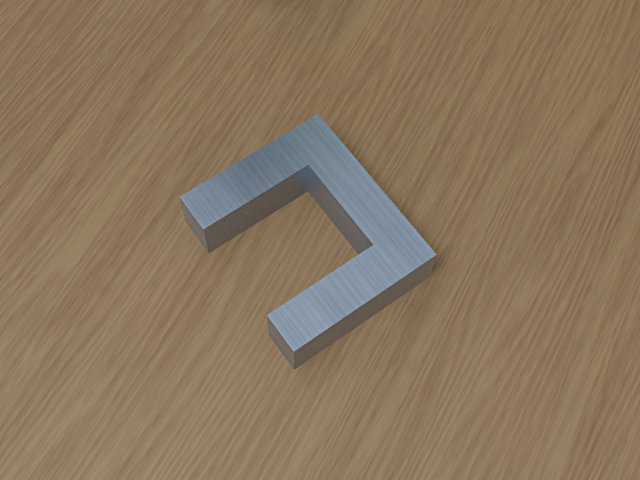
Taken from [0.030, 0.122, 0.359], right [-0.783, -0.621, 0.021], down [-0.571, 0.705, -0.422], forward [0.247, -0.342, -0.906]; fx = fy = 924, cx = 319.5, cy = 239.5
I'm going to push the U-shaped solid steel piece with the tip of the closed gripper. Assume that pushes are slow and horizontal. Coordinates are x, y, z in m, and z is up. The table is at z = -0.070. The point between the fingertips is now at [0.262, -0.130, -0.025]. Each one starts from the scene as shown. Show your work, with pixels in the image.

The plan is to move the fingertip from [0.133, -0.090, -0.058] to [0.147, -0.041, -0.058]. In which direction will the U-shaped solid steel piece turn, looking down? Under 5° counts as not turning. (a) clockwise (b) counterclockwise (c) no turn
Center of mass: [318, 229]
Path: [401, 178] to [321, 230]
The line of the push goes through the center of mass.
That leaves almost no lever to turn it.
Answer: c

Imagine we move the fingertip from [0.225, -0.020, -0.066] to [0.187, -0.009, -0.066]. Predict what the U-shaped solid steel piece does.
Center of mass: [318, 229]
Path: [179, 179] to [221, 235]
Looking along the push, its line passes 0.039 m right of the center of mass.
Pushing on the right turns it counterclockwise.
Answer: It slides, and turns counterclockwise by about 15° (seen from above).

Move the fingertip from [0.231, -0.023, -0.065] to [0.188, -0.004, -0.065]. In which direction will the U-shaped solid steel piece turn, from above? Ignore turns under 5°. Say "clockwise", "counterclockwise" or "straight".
Center of mass: [318, 229]
Path: [173, 166] to [210, 240]
Looking along the push, its line passes 0.049 m right of the center of mass.
Pushing on the right turns it counterclockwise.
Answer: counterclockwise

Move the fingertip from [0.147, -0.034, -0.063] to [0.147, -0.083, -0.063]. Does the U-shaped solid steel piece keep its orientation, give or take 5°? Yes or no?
Center of mass: [318, 229]
Path: [311, 243] to [372, 176]
The line of the push goes through the center of mass.
That leaves almost no lever to turn it.
Answer: Yes
